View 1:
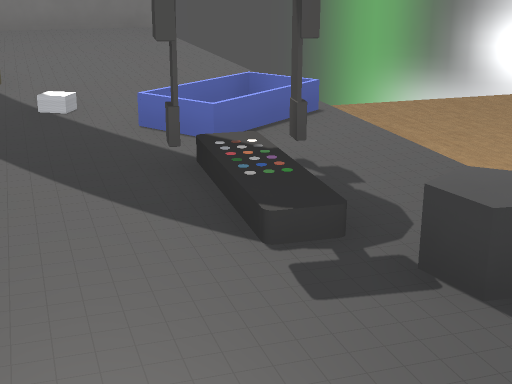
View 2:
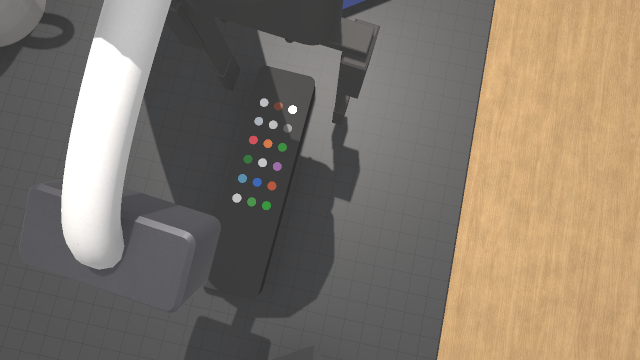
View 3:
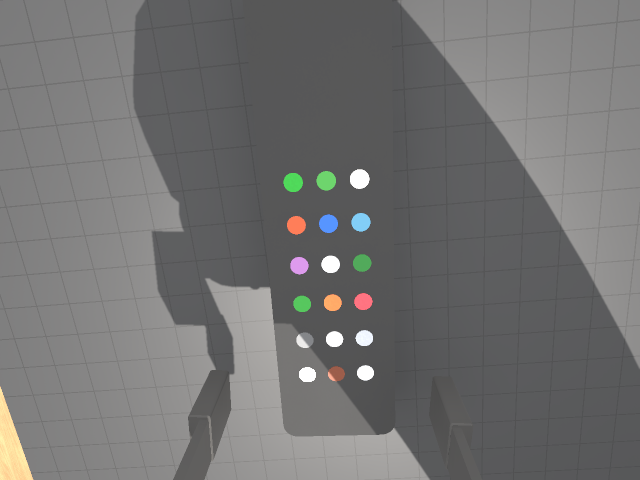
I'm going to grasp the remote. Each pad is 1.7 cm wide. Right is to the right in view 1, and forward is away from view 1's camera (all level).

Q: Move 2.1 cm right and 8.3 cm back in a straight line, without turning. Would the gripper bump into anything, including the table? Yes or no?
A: No
